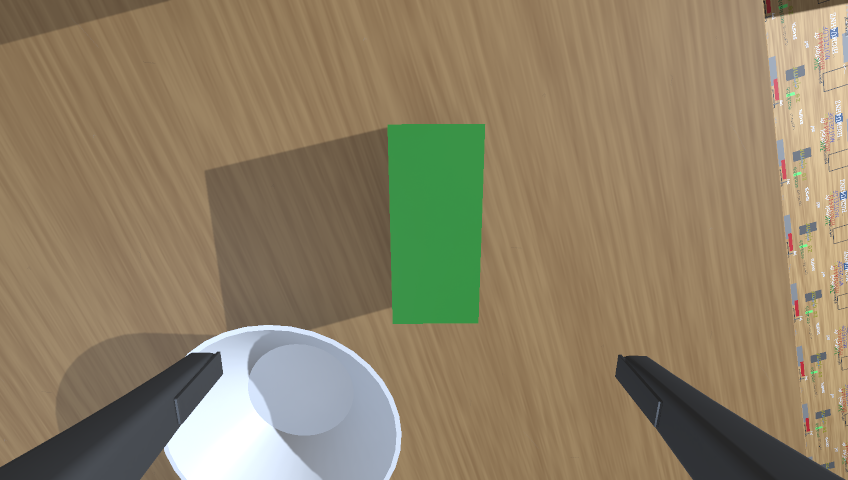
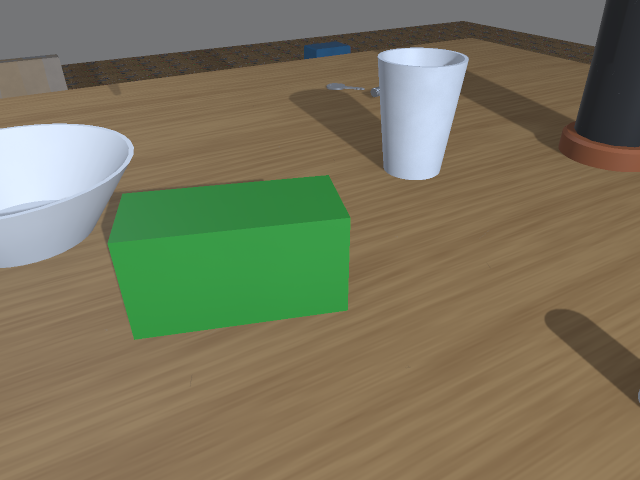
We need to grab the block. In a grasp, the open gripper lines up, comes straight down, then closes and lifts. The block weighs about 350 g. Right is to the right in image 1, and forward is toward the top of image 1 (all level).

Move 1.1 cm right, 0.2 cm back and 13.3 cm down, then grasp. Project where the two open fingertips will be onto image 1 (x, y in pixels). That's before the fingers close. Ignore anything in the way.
[353, 235] and [526, 237]

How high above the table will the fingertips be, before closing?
7.1 cm

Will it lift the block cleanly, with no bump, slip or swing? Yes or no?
No

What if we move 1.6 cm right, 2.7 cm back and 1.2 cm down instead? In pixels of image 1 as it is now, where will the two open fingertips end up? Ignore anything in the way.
[307, 421] and [638, 424]

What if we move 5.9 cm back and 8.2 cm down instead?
[319, 377] and [522, 379]

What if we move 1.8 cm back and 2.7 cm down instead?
[269, 366] and [570, 368]

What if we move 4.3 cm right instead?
[397, 362] and [789, 365]

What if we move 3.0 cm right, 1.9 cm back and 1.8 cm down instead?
[358, 385] and [681, 387]

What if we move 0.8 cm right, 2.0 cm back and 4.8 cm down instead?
[311, 338] and [572, 340]

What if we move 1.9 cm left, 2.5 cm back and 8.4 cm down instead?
[273, 310] and [484, 311]

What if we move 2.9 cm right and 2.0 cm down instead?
[354, 324] and [683, 327]
